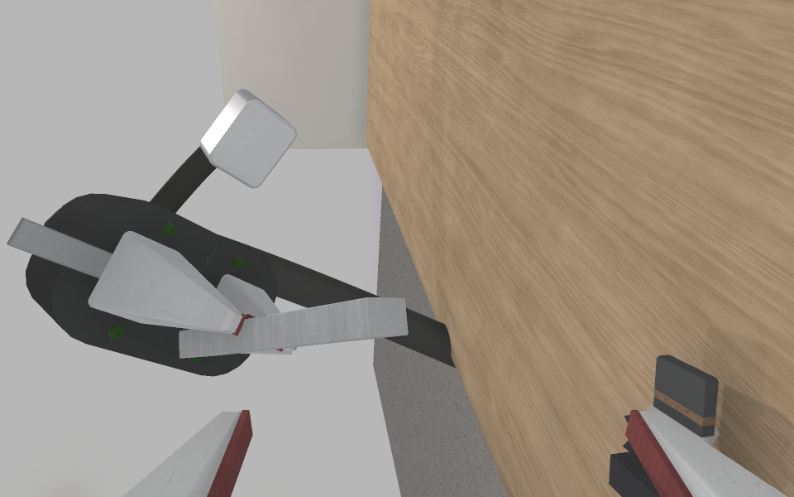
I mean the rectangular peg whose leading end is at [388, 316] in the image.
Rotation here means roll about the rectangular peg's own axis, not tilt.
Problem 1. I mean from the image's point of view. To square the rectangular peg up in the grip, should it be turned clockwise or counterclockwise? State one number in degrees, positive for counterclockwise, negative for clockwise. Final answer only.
-18.8
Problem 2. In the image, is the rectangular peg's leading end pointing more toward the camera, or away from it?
toward
